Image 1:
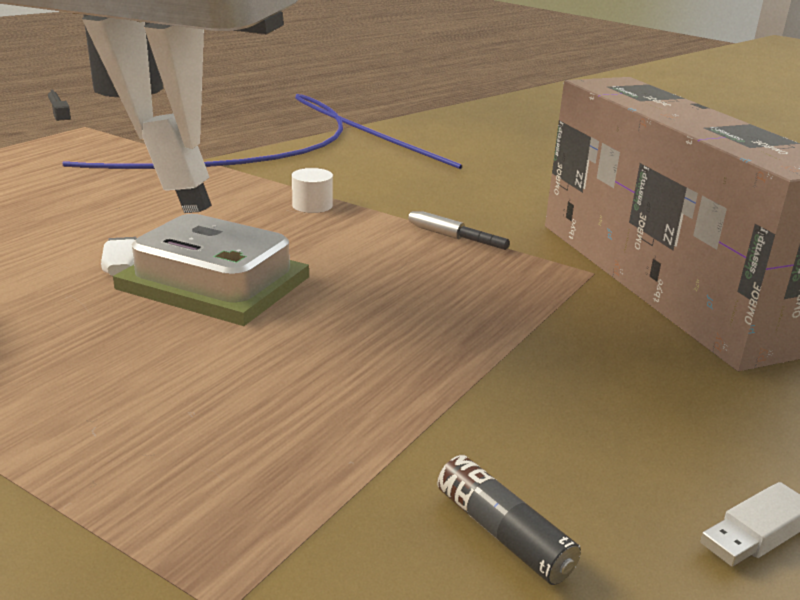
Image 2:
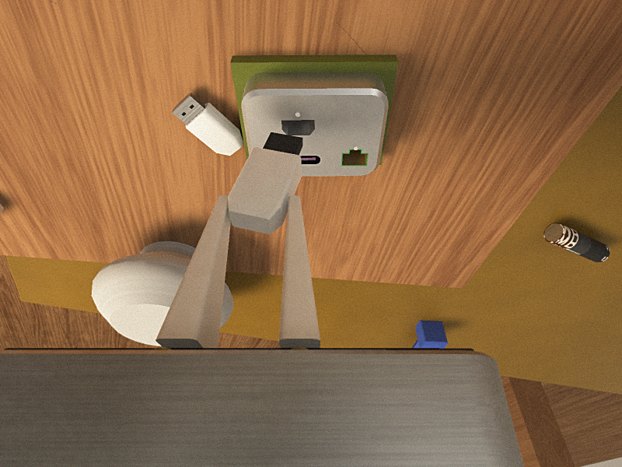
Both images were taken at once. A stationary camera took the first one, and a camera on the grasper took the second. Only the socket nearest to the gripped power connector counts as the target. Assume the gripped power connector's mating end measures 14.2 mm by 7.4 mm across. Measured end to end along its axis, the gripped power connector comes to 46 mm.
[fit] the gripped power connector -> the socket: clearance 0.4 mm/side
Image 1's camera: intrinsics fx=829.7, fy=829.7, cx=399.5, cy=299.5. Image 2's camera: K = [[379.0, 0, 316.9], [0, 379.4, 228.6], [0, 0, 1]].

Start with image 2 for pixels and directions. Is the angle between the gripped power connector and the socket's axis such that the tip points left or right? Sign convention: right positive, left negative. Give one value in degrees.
15

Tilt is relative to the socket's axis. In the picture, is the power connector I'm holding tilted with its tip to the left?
No

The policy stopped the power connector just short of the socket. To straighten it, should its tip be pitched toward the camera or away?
Its tip should be pitched away from the camera.

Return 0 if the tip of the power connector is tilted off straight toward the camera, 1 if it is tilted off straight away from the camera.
0
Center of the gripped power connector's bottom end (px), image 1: (196, 209)
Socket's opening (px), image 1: (205, 231)
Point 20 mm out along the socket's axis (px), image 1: (202, 192)
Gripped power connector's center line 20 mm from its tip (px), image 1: (181, 171)
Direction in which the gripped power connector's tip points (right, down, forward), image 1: [0.25, 0.87, 0.43]
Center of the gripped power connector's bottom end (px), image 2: (287, 141)
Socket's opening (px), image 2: (298, 127)
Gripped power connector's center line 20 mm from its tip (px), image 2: (272, 173)
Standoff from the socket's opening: 10 mm
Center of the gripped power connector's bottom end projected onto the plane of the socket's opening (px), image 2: (288, 127)
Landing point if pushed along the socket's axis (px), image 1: (198, 229)

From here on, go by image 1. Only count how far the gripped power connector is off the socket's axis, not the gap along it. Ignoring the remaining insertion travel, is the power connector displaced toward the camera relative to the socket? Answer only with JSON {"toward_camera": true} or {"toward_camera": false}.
{"toward_camera": false}

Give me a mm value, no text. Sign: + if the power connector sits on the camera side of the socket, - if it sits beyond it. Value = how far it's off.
-3
